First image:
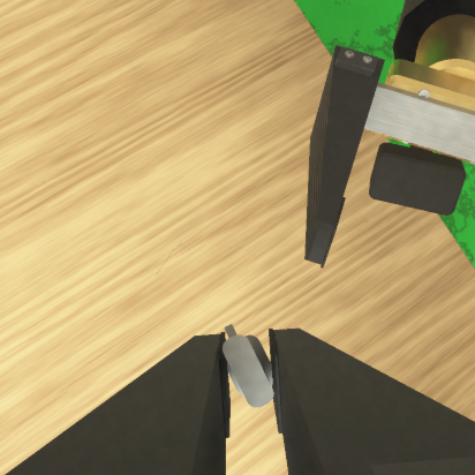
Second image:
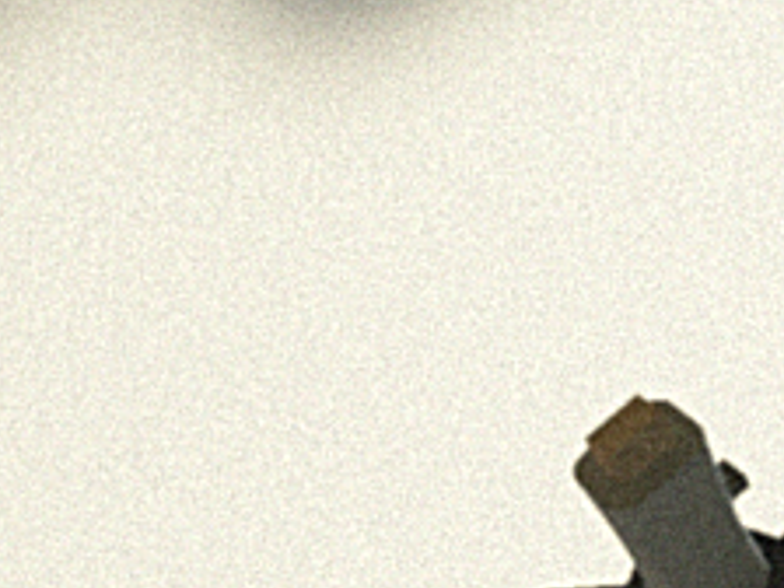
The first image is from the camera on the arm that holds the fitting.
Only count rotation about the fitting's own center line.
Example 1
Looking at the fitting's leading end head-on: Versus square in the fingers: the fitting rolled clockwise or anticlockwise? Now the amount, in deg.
clockwise, 22°
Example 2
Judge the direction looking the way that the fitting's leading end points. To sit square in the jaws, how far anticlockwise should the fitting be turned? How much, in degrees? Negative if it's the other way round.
-22
